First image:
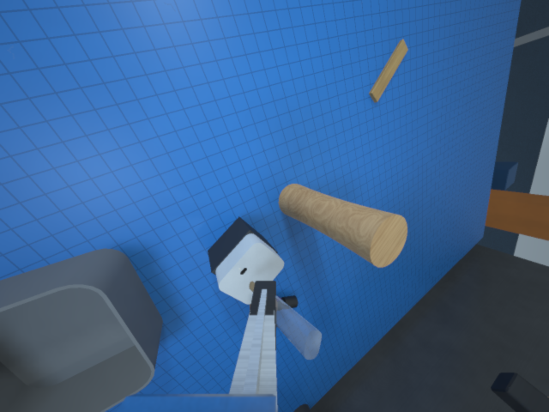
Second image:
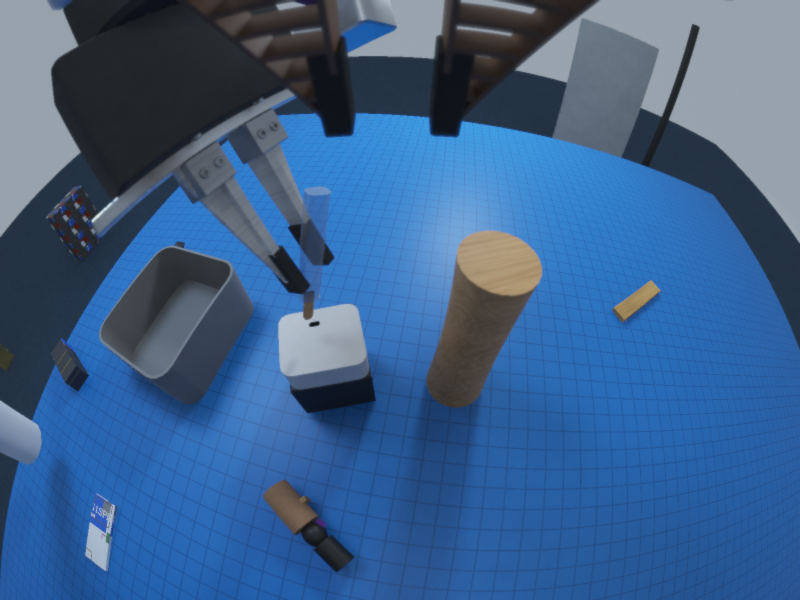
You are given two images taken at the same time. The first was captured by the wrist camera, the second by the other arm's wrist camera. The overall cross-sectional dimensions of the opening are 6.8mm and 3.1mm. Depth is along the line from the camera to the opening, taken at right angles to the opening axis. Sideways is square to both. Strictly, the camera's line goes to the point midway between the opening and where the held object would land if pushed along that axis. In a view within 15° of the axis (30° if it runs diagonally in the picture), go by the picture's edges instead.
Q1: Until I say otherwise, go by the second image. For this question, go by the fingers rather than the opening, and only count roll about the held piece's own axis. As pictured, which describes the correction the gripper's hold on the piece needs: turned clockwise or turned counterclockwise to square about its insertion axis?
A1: It needs to be turned counterclockwise.
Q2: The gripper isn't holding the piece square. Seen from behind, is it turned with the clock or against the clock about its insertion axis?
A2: It's turned with the clock.
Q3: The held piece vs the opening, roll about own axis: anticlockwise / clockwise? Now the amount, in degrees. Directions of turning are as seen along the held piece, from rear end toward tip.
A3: Hard to tell from this view: probably between 1 deg clockwise and 28 deg anticlockwise. I'd look again from closer, or from another side.
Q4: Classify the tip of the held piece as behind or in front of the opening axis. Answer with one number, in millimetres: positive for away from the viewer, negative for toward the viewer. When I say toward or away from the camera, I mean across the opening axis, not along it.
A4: -4.1
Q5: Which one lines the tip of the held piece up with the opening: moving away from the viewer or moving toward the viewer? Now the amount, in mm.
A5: 4.1 mm away
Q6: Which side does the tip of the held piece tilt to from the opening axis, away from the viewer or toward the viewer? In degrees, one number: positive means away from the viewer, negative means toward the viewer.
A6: -5
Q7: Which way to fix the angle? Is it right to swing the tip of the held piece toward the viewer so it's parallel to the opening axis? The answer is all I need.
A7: no
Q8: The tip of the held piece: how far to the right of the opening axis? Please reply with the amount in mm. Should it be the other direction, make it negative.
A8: -2.5
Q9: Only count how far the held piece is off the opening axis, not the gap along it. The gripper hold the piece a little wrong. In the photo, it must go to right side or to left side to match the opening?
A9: Right side
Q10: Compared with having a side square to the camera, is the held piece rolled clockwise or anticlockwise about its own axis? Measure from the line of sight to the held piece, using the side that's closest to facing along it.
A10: anticlockwise
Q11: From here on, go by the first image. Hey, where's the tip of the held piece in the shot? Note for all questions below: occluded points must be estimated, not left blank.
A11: [250, 284]
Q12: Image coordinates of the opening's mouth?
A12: [243, 271]
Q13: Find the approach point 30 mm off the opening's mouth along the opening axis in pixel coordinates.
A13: [254, 293]
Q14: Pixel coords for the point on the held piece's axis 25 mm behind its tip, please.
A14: [262, 295]
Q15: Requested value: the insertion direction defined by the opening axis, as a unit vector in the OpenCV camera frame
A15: [-0.43, -0.23, 0.87]
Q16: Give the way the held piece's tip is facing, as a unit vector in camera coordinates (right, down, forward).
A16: [-0.49, 0.06, 0.87]
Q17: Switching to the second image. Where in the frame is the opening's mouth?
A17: [314, 324]
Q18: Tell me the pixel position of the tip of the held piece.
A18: [308, 318]
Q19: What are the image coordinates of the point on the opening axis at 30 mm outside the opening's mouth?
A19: [303, 295]
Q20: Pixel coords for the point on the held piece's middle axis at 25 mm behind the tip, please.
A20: [309, 286]
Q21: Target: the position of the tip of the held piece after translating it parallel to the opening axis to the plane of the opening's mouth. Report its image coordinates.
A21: [312, 330]
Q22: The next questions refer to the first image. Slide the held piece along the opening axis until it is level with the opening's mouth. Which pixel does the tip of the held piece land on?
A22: [246, 274]
